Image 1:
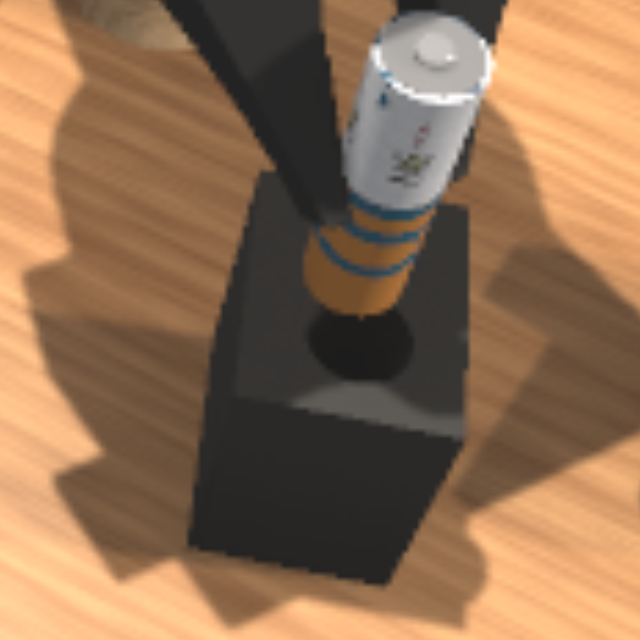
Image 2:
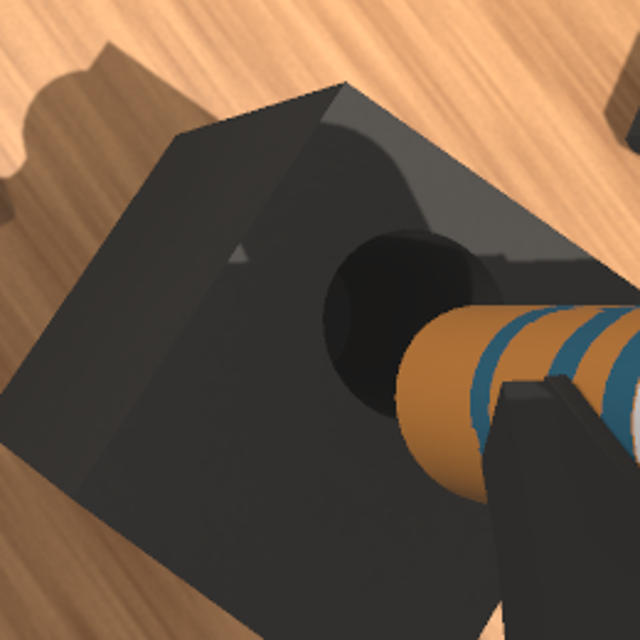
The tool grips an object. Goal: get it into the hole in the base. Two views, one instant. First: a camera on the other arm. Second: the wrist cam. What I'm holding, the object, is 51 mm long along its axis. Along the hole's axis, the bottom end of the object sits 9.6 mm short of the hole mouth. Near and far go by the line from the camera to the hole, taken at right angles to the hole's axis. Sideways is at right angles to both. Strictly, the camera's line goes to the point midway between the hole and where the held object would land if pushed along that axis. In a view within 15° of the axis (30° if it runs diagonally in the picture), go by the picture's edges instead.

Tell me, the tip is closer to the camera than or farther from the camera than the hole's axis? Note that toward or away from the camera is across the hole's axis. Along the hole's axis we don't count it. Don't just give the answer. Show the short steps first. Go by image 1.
Image 1: tip at (352, 274), hole at (359, 337)
Image 2: tip at (484, 402), hole at (416, 325)
Let g be the gap along the axis, d the offset away from image 1's camera, and s the offset to the right in image 1
s ≈ -4.2 mm
In image 1 it looks 8.0 mm out along the axis: 0.57 g + 0.82 d + 0.01 s = 8.0
In image 2 it looks 4.9 mm out along the axis: 0.43 g - 0.63 d - 0.65 s = 4.9
Solving: g = 9.6 mm, d = 3.1 mm
Final answer: Farther
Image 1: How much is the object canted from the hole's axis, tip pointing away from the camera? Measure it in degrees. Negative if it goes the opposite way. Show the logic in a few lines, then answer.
If it were straight, the object would be seen about 37° from end-on
It's seen about 34° from end-on
Its rear end leans 37 - 34 = 3° closer to the camera, so its tip points farther from the camera
Final answer: +3
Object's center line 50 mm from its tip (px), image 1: (433, 54)
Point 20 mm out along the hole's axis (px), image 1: (391, 259)
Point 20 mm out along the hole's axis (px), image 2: (552, 338)
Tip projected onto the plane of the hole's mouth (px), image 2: (424, 390)
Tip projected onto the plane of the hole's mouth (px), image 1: (338, 310)
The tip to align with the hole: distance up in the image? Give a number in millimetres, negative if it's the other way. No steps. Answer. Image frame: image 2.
+5.1
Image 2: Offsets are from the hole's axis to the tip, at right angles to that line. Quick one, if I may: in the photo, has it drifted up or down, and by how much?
Down, 5.1 mm
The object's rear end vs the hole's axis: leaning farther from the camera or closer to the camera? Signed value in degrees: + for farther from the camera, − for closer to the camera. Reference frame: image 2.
+2
